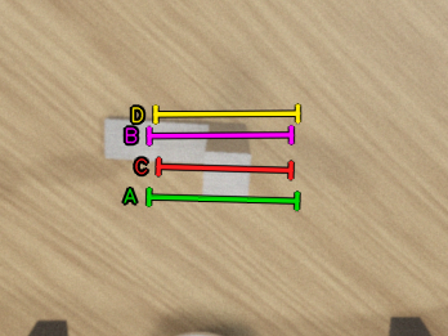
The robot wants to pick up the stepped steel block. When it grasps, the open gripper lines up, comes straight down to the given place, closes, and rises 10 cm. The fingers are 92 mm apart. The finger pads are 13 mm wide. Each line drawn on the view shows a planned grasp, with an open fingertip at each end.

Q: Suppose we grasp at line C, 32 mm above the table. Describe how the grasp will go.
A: It's held firmly, and lifts cleanly.
